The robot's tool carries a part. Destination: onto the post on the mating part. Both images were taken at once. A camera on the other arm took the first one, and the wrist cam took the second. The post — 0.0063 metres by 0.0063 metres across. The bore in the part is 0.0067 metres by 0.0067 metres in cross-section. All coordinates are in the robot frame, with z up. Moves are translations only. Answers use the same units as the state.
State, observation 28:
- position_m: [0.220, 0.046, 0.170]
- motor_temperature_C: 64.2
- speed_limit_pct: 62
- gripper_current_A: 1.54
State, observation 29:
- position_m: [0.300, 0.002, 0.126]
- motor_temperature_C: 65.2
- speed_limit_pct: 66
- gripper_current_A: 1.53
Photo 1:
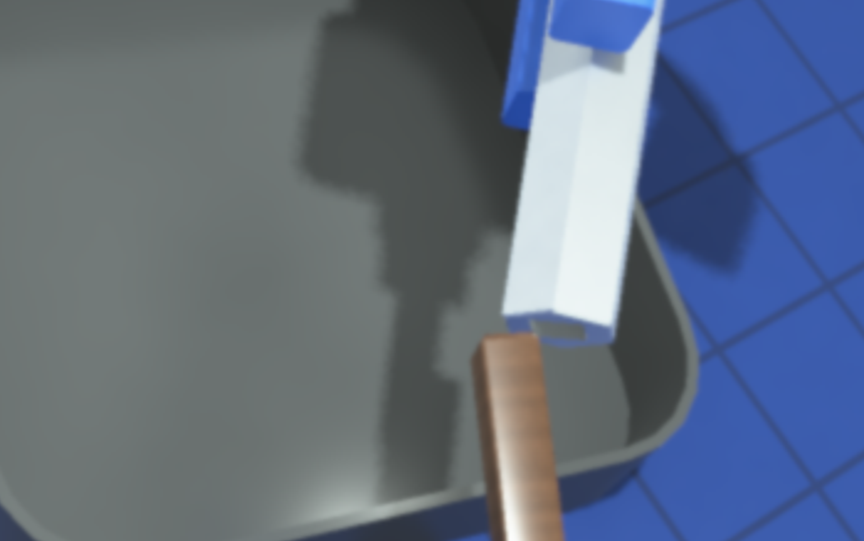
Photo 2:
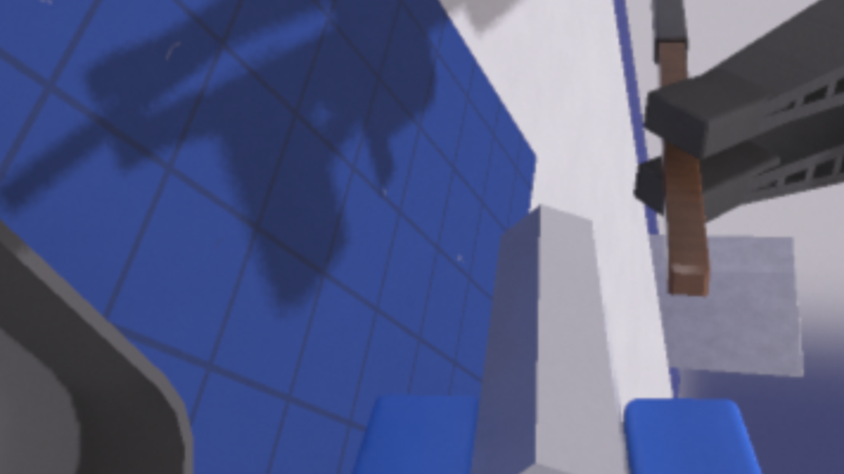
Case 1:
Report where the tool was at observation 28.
[0.220, 0.046, 0.170]
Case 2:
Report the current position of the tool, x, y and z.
[0.300, 0.002, 0.126]
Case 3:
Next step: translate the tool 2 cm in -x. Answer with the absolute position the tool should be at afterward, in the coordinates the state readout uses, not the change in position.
[0.280, 0.002, 0.126]
